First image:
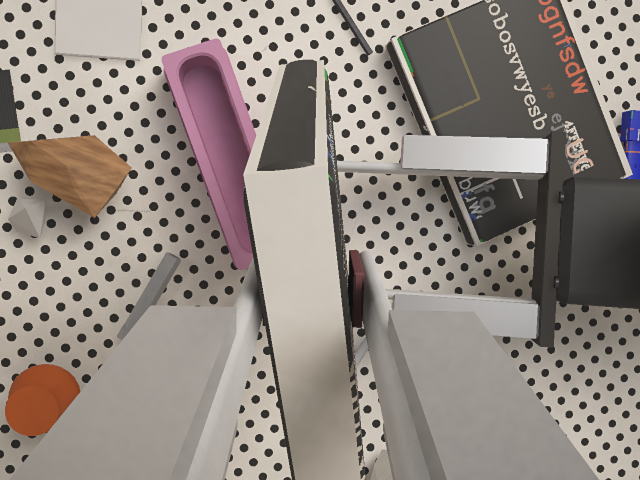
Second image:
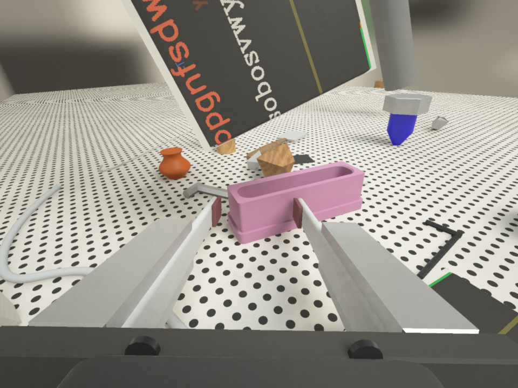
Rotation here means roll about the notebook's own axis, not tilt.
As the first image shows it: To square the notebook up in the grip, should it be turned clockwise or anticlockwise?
Clockwise
